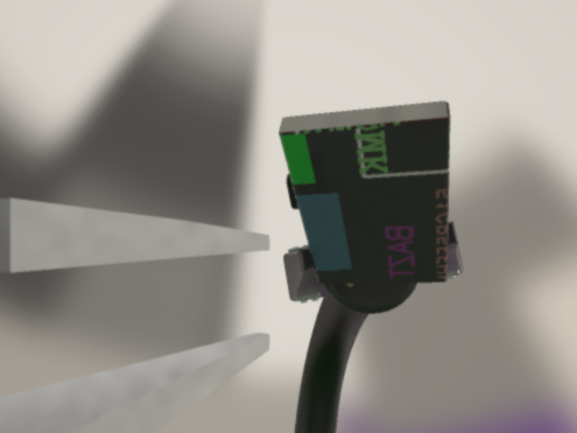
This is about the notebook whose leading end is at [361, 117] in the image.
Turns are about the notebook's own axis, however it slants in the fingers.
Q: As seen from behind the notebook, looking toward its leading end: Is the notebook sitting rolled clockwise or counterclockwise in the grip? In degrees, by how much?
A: 11 deg counterclockwise
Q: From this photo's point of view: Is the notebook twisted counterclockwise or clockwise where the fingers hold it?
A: clockwise
